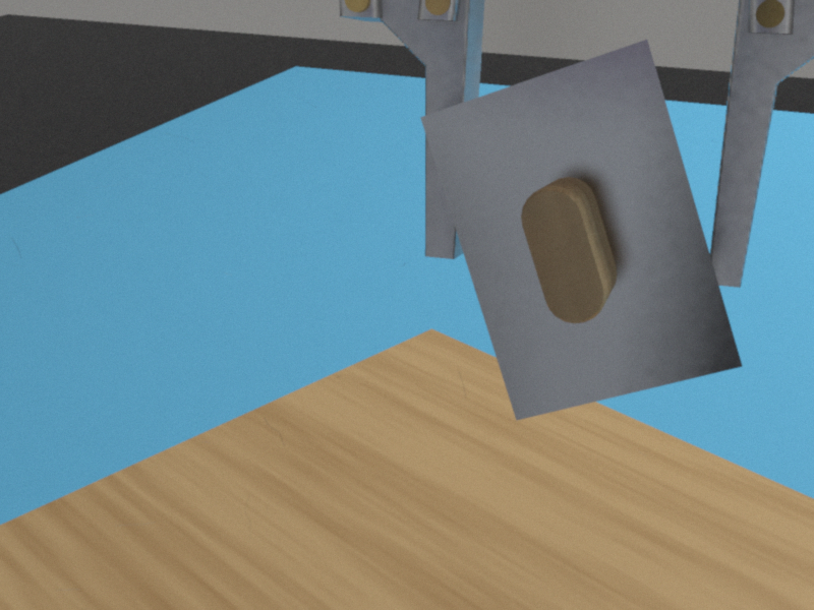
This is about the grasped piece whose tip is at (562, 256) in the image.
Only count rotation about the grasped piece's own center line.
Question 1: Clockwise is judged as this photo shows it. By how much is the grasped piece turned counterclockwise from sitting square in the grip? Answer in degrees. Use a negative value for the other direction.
21.6
